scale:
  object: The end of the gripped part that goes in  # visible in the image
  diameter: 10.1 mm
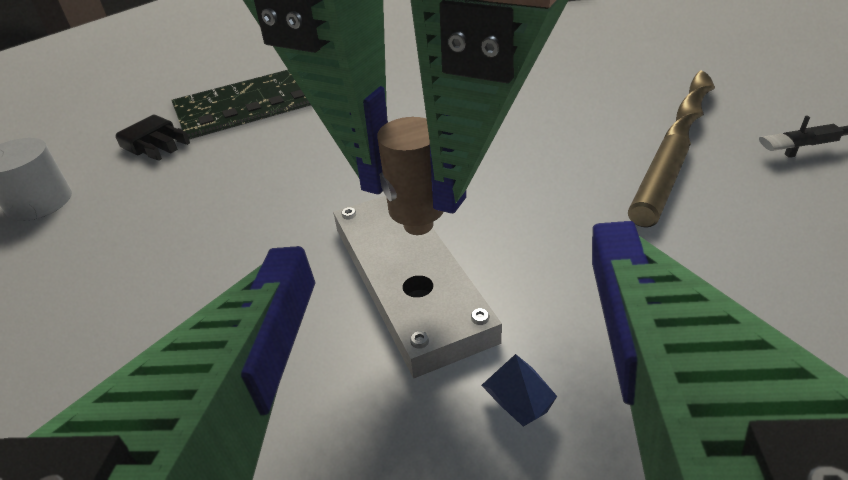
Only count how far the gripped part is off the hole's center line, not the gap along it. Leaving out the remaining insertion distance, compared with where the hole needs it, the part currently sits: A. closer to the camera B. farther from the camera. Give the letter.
A

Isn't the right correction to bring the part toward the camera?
No

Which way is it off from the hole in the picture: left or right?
Right
